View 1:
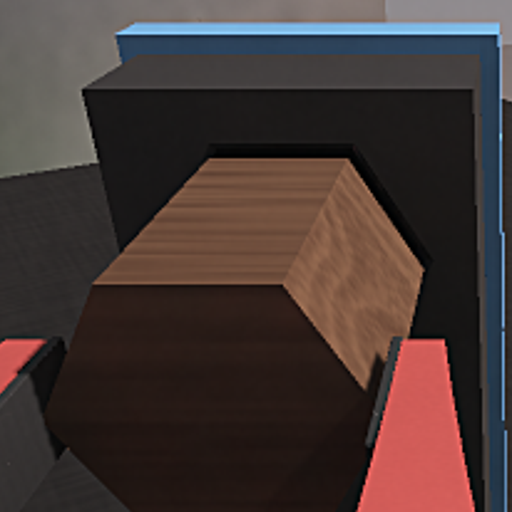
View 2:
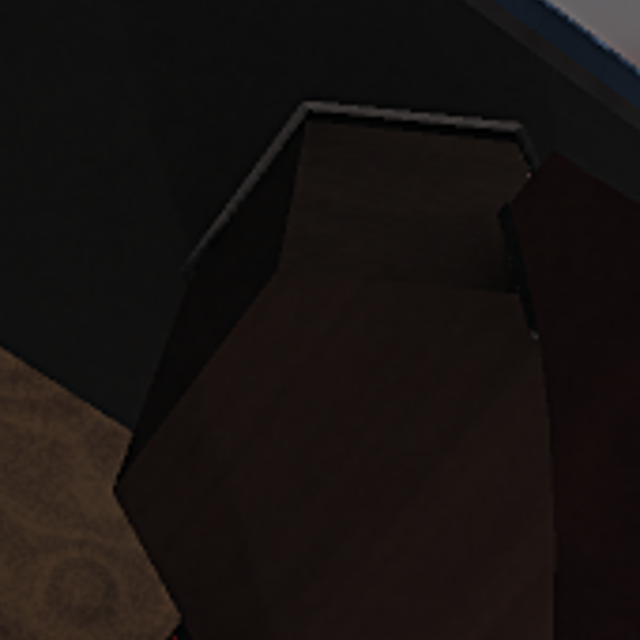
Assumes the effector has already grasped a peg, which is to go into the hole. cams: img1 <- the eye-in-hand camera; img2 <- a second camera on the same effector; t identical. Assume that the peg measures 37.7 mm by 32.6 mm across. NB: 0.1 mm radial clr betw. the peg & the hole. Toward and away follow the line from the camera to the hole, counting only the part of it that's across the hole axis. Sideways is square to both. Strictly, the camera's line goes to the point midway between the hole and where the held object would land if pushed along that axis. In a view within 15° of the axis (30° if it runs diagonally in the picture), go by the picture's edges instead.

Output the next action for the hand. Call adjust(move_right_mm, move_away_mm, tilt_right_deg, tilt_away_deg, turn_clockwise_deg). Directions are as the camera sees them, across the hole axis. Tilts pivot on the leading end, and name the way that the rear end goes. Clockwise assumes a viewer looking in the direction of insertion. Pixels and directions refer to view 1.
adjust(-0.1, 0.0, 0, 0, 0)
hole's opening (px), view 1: x=297, y=261
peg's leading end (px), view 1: x=293, y=269
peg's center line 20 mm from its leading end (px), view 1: x=260, y=332
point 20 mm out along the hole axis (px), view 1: x=266, y=321
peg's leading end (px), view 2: x=392, y=302
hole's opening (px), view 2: x=392, y=291
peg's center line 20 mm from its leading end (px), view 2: x=395, y=389
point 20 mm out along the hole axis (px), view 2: x=395, y=374
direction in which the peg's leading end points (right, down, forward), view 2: [0.00, -0.29, 0.96]
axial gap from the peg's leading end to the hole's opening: 3.0 mm
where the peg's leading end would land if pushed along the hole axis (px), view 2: x=392, y=292
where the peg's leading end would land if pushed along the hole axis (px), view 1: x=297, y=261
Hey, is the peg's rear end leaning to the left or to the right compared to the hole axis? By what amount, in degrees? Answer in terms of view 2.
0 degrees
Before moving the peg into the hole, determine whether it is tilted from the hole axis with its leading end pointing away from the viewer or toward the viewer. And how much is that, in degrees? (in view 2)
0 degrees
